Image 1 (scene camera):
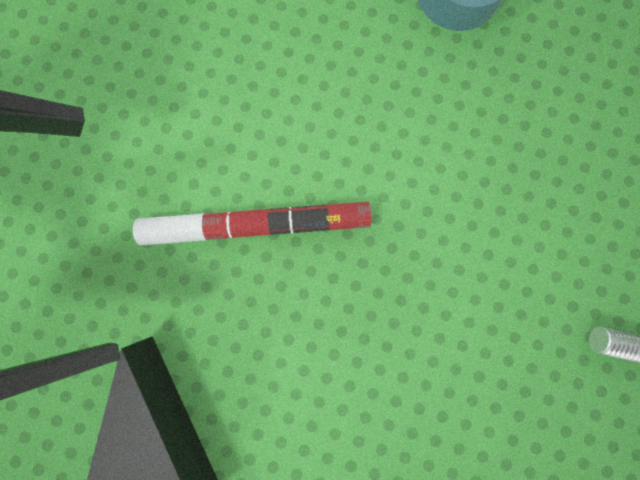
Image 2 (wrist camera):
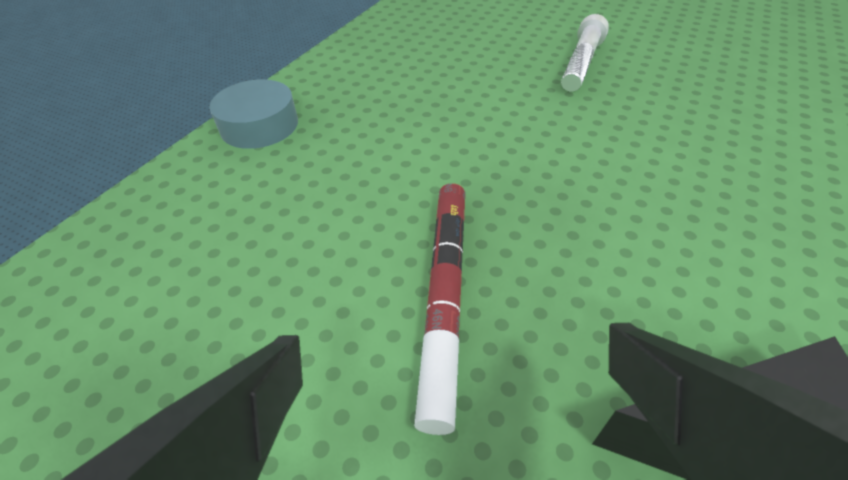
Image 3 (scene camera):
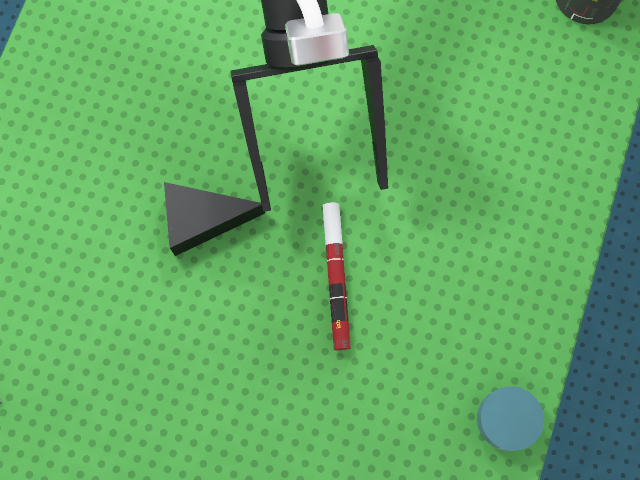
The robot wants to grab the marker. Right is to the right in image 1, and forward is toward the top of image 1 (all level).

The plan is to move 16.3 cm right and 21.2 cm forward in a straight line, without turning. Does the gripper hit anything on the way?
No
